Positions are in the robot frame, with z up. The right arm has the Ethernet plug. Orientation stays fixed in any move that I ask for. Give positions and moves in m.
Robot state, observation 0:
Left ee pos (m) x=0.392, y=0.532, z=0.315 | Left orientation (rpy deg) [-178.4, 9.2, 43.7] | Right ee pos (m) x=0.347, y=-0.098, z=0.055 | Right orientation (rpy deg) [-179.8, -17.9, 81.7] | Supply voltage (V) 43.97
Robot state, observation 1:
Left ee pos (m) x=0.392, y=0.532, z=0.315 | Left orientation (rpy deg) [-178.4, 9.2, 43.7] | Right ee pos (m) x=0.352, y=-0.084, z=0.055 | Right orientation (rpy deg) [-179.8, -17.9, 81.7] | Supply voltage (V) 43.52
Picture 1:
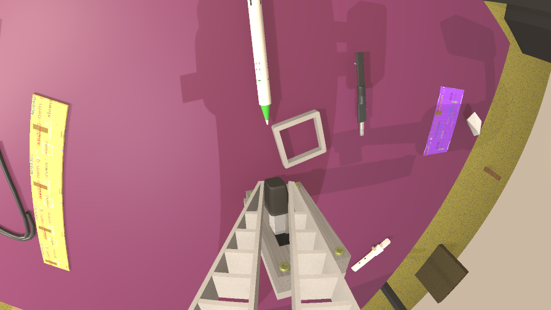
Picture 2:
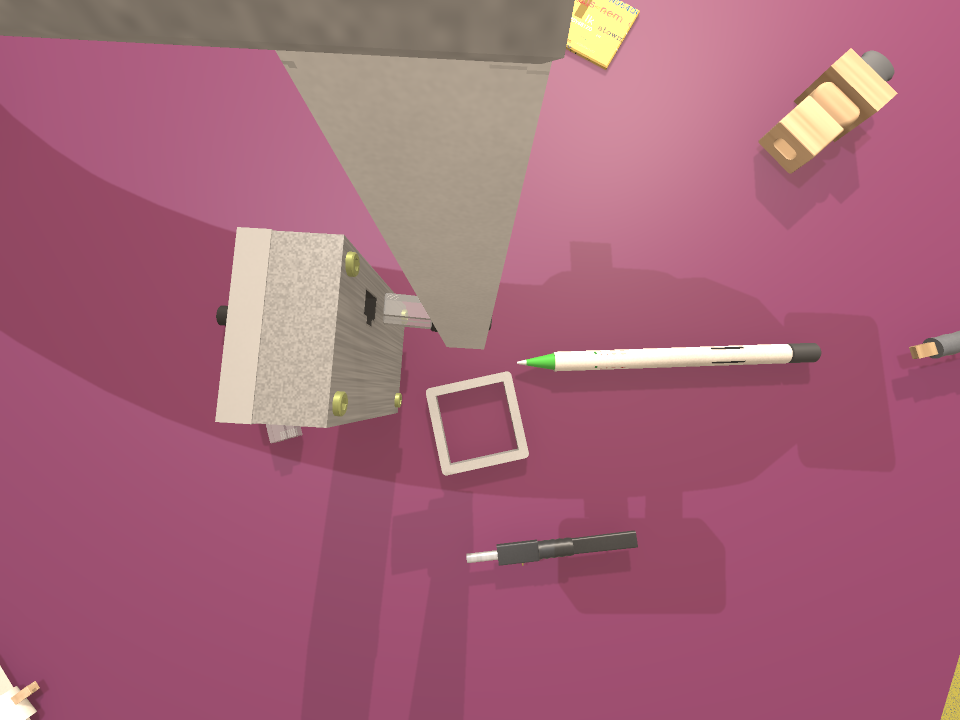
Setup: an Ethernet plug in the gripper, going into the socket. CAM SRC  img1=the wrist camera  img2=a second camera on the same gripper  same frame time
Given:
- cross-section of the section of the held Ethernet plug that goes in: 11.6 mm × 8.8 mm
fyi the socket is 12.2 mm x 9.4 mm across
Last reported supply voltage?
43.52 V
